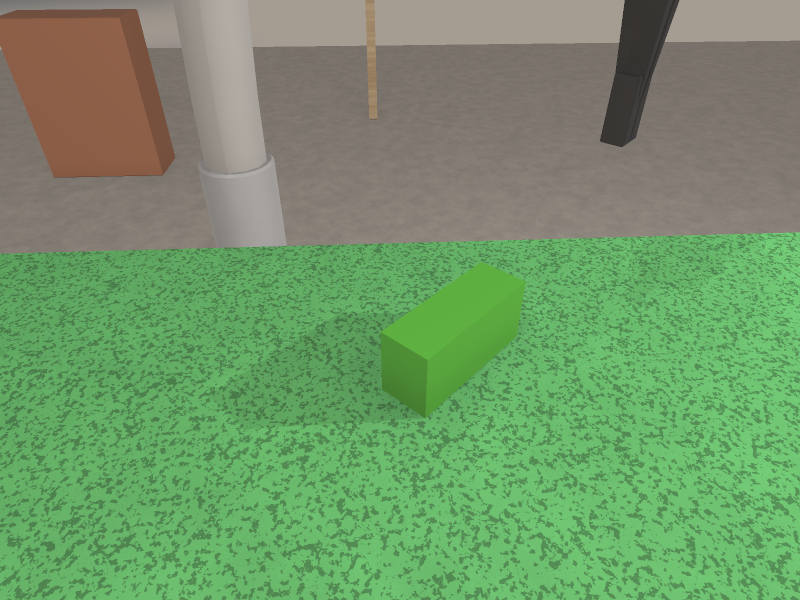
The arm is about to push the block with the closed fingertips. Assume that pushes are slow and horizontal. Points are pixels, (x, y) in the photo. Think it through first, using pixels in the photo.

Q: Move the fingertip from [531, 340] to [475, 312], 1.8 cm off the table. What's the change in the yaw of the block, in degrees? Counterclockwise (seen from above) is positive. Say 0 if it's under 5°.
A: Center of mass: [455, 334]
Looking along the push, its line passes 4.0 cm right of the center of mass.
Pushing on the right turns it counterclockwise.
Answer: 31
